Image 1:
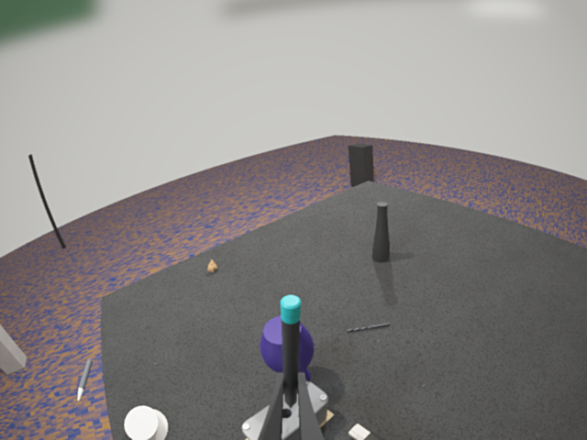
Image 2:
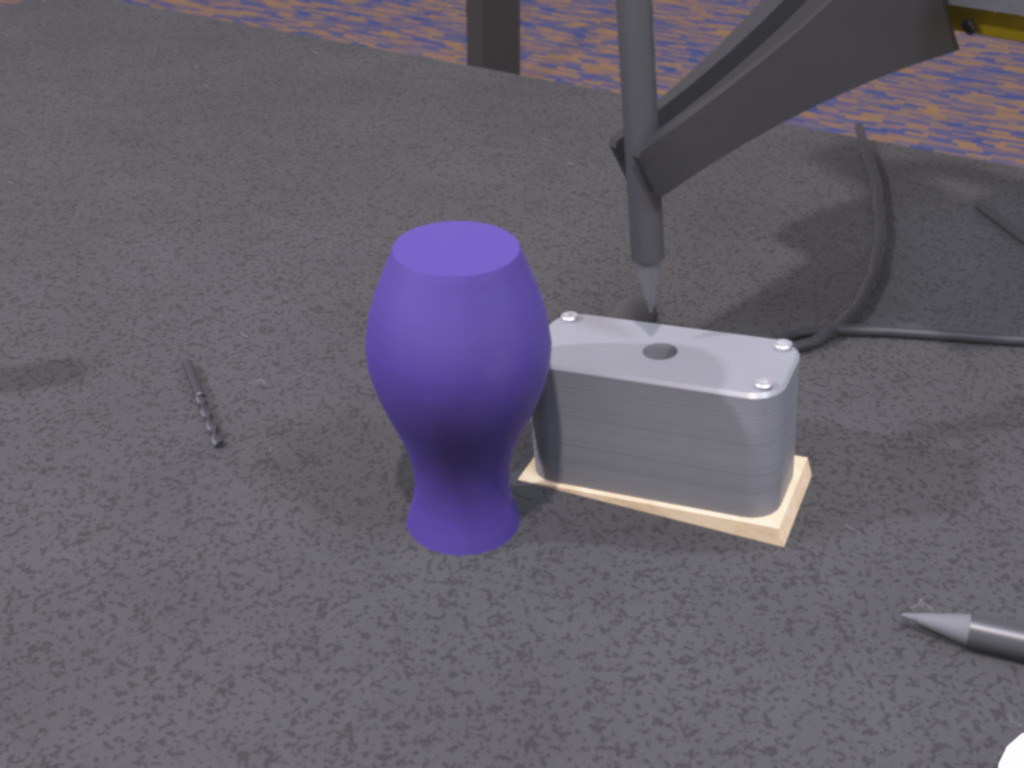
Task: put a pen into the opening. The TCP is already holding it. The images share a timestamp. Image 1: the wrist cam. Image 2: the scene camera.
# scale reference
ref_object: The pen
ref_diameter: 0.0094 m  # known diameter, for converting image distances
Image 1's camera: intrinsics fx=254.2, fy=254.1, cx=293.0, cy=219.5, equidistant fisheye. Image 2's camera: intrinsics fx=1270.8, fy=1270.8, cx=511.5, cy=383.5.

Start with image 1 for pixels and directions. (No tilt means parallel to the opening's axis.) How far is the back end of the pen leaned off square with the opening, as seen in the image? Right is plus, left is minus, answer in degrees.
4.9°
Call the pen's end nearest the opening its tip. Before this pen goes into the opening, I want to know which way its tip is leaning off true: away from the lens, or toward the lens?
Away from the lens
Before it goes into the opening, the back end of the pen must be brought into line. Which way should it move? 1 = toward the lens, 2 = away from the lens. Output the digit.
2
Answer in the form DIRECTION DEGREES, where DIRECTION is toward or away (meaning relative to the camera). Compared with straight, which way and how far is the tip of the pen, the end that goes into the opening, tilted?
away 1.7
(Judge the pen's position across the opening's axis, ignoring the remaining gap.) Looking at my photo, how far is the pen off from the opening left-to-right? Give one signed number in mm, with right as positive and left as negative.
+4.8 mm
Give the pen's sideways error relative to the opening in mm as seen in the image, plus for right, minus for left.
+4.8 mm
